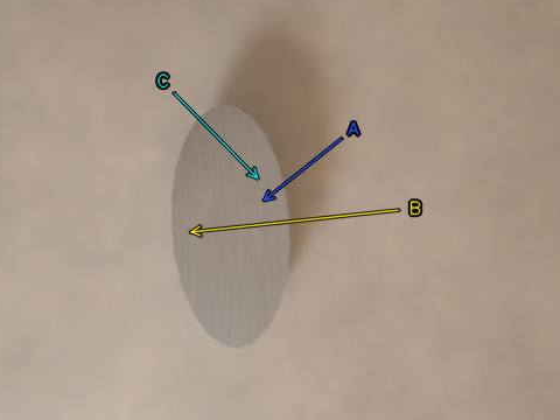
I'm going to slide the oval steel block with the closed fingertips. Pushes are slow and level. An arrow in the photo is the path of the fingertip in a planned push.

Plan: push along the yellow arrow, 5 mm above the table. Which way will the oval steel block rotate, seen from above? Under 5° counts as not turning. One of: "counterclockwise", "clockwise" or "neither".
clockwise
